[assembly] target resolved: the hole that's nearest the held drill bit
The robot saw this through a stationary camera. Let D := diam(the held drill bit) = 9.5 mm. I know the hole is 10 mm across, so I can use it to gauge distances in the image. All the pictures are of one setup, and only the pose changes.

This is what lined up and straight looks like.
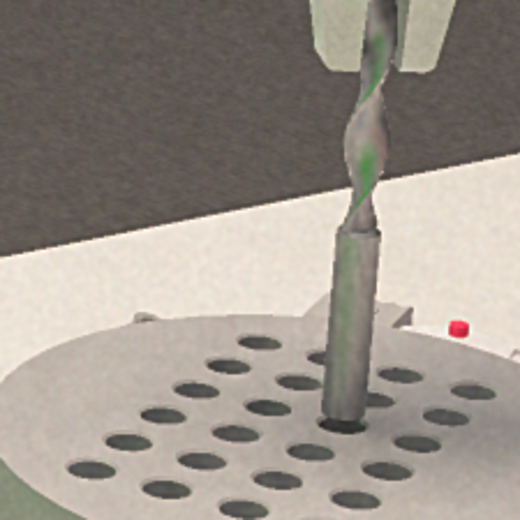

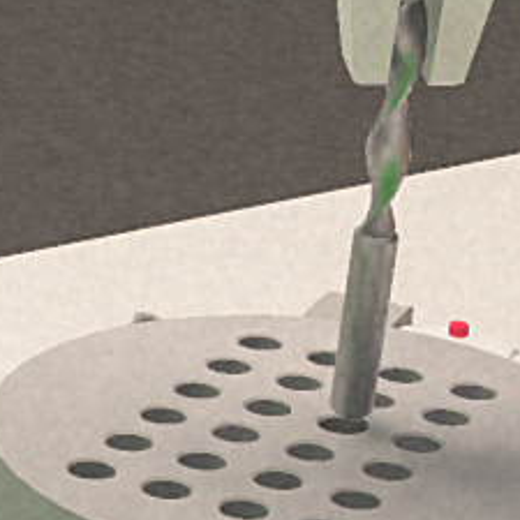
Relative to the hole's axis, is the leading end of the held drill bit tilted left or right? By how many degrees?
3° left

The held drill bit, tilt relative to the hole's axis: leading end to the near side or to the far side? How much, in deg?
6° to the far side

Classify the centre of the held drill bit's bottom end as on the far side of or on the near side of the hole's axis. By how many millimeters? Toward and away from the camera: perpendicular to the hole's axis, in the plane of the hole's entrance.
0 mm

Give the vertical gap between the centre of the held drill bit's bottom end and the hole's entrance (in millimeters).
3

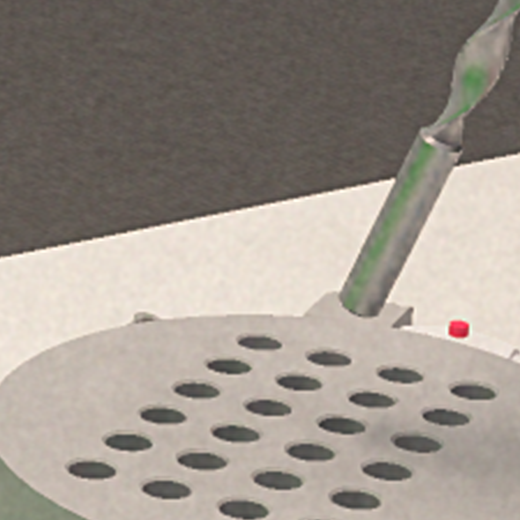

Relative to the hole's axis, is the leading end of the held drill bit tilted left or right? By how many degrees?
19° left

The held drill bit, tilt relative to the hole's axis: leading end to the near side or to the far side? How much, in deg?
6° to the far side

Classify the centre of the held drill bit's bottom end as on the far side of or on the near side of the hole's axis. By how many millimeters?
4 mm to the near side

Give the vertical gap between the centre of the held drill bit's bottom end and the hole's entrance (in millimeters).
29

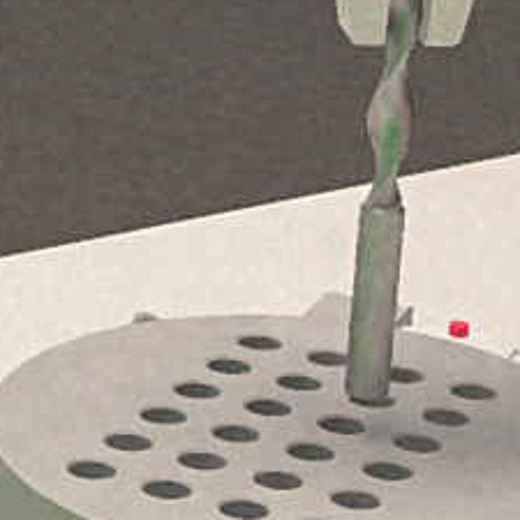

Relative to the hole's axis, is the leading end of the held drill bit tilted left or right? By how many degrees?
0°

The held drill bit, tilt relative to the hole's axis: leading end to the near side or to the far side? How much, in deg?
0°

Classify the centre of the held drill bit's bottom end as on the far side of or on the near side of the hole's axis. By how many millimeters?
3 mm to the near side

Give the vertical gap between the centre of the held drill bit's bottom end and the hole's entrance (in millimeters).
9

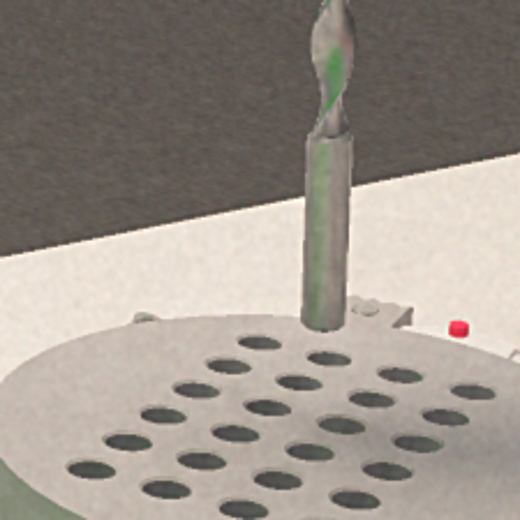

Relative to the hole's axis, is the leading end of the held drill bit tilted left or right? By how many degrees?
2° right

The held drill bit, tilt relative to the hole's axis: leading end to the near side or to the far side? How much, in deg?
0°

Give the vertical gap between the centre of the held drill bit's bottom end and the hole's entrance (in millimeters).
22

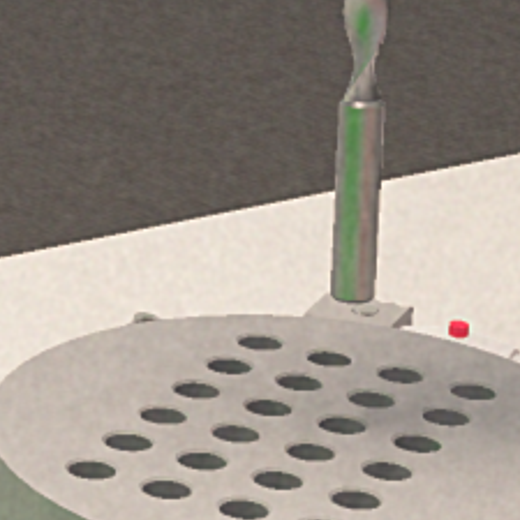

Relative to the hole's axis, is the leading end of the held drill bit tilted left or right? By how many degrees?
2° right

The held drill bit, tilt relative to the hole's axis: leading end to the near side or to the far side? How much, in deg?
6° to the near side

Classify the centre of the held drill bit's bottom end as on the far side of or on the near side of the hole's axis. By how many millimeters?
0 mm

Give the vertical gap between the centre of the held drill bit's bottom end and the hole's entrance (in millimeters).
29
